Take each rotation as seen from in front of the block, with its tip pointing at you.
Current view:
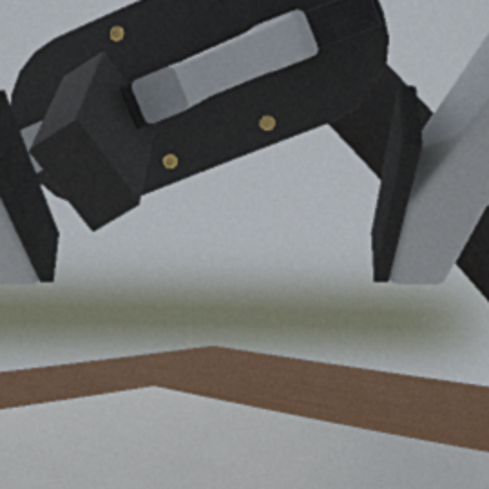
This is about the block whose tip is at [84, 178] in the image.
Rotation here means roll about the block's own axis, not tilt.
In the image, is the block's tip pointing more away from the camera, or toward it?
Toward

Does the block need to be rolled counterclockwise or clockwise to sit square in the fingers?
Clockwise

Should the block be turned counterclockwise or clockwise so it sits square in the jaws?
Clockwise
